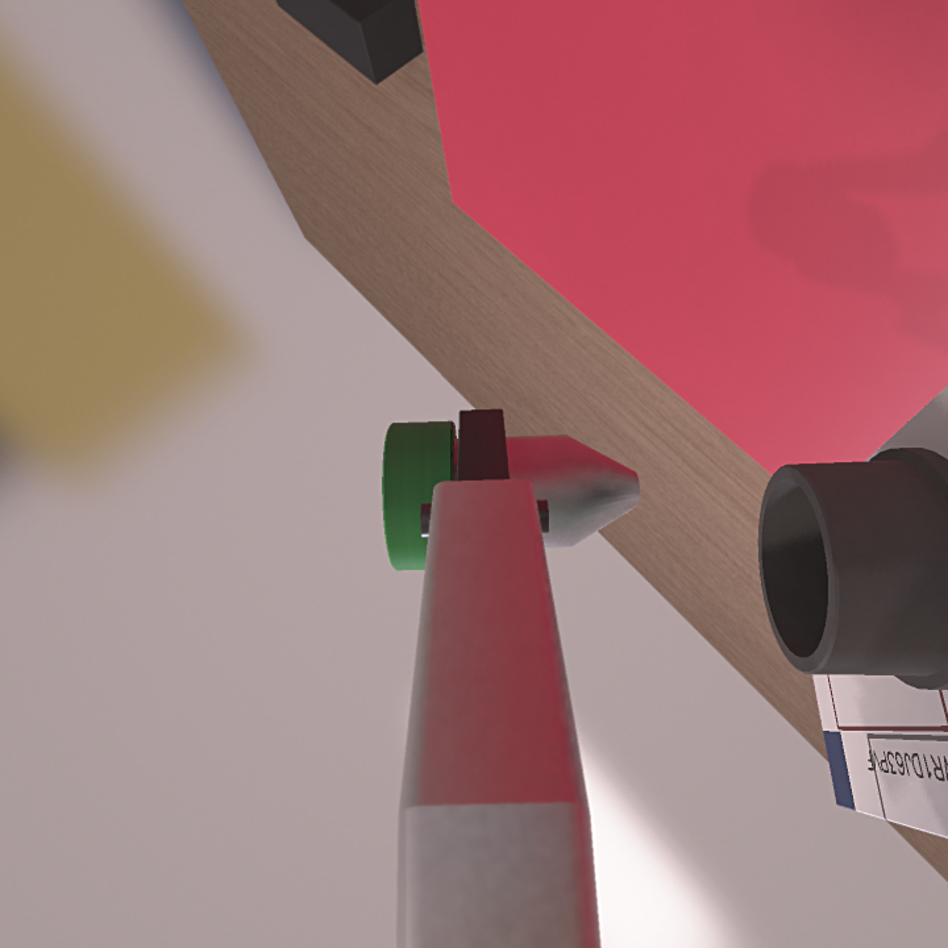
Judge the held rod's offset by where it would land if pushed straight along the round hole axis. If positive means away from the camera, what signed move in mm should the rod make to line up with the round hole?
-31.2 mm
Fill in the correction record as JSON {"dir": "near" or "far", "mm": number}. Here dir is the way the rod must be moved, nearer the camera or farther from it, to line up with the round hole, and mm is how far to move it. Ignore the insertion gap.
{"dir": "near", "mm": 31.2}
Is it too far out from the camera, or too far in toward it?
Too far out from the camera, 31.2 mm.
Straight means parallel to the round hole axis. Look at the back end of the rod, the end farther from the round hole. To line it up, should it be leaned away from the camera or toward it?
Away
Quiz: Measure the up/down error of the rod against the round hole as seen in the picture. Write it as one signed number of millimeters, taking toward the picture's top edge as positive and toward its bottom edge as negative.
+15.7 mm
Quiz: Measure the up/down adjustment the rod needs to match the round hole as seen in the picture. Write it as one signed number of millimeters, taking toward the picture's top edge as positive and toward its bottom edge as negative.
-15.7 mm
